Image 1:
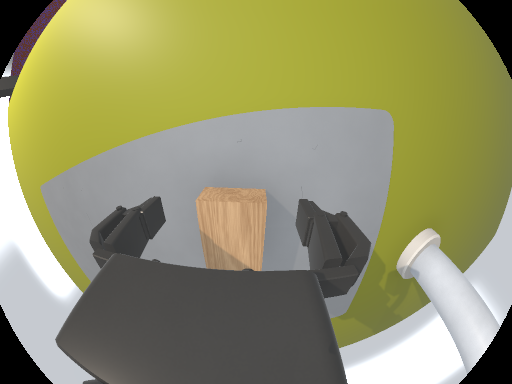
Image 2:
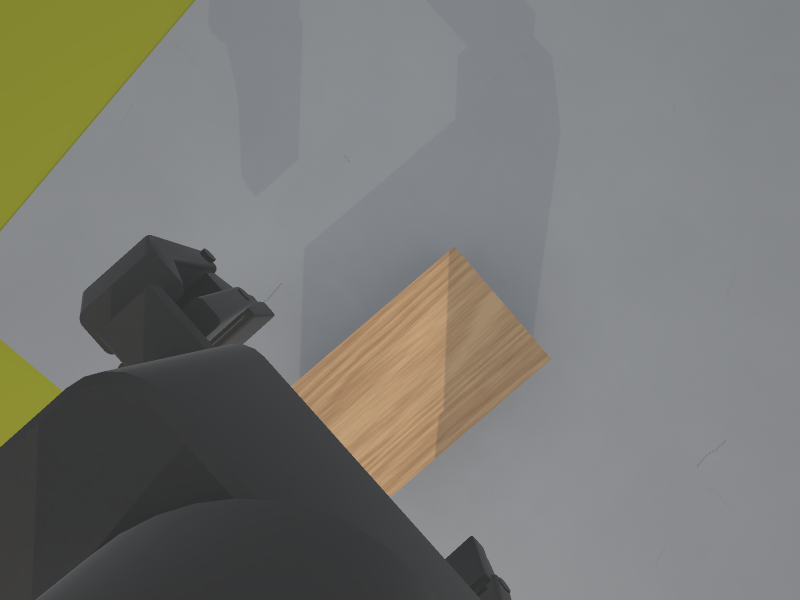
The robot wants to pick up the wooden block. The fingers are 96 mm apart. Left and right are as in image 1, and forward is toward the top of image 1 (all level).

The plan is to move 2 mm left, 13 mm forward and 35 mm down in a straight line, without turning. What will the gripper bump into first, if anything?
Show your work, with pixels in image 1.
Path of the gripper's tip: (226, 211) to (229, 177)
Height above the table: 29 mm to -6 mm
After 32 mm, a finger hits the table at (296, 171).
Answer: The table
